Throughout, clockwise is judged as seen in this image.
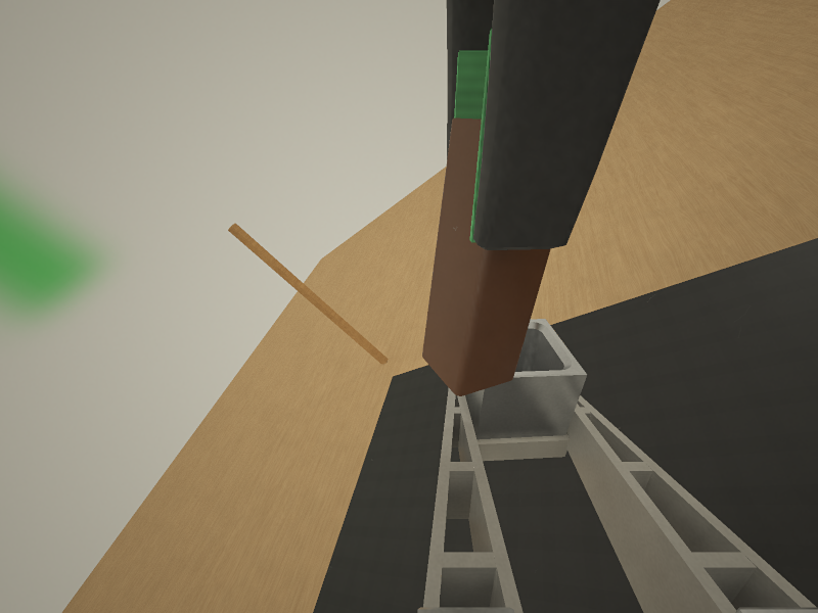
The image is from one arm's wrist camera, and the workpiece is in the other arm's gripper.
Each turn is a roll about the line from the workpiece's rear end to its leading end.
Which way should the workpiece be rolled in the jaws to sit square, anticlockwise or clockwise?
Clockwise
